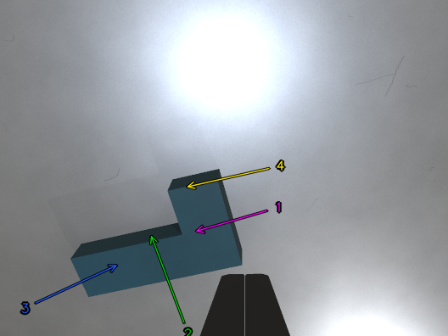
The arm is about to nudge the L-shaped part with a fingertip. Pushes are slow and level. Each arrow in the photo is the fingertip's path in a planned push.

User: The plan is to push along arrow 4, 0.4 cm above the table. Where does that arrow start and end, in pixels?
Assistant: From (269, 168) to (187, 186)

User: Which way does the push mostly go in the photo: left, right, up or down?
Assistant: left

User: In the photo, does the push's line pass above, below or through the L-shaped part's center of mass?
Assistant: Above it

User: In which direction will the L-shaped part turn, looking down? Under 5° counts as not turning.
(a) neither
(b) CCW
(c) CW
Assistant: b
